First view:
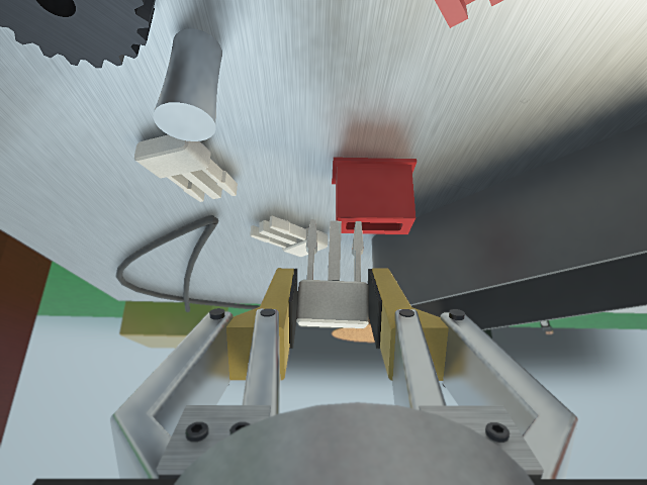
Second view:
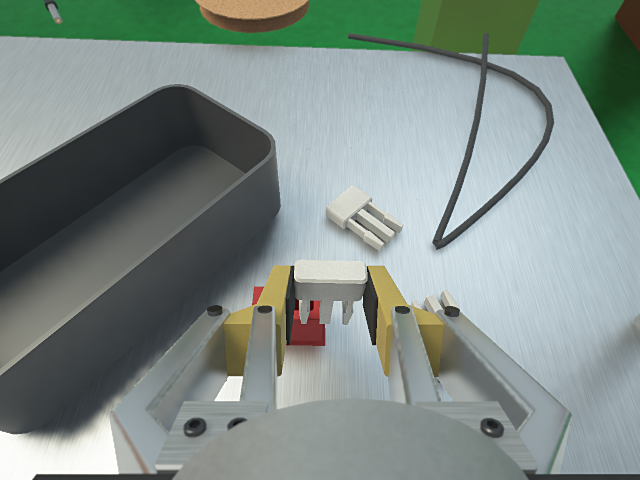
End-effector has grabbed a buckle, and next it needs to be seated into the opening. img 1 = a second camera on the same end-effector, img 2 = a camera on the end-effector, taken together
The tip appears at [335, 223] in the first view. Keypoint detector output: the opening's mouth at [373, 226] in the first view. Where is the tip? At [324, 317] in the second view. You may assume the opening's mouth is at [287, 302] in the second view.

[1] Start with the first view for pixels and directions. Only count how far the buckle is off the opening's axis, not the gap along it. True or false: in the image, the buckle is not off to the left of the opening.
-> False
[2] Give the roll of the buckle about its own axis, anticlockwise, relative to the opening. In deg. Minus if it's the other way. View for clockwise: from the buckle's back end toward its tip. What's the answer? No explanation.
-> 0
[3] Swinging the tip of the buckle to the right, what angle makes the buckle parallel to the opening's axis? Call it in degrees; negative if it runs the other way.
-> -1
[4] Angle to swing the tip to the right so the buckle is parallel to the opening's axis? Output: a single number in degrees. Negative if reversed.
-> -1
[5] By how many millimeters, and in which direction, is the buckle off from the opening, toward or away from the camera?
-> 11 mm toward the camera
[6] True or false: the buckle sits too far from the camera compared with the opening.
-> False
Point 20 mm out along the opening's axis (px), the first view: [375, 267]
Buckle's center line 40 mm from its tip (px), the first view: [332, 314]
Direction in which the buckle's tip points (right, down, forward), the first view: [0.04, -0.92, 0.38]
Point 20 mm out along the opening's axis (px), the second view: [285, 283]
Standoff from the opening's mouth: 3 mm
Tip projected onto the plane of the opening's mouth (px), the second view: [324, 320]
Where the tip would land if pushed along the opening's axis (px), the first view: [335, 217]
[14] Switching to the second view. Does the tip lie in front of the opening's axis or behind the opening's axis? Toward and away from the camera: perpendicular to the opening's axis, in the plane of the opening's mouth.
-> In front
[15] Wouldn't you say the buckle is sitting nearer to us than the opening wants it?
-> Yes
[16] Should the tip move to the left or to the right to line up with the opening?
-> Left
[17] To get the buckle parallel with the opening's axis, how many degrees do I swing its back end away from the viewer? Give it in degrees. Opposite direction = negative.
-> 0
